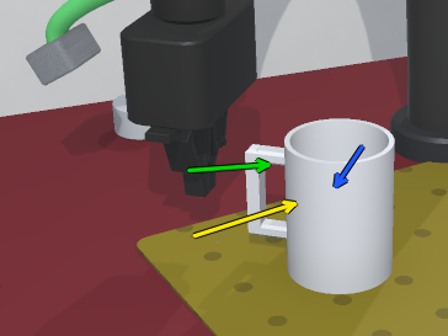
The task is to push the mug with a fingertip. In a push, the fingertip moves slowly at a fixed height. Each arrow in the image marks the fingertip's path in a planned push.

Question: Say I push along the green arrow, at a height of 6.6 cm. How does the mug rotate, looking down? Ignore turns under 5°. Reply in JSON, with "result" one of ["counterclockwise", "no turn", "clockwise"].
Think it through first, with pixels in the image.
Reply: The push goes from (189, 170) to (267, 164).
In the image, it goes mostly right.
The center of mass is at (330, 211). Projected to the push's height, it's at (330, 178).
The push's line passes above the center of mass.
Pushing right, above the center of mass, turns it clockwise.
Answer: {"result": "clockwise"}
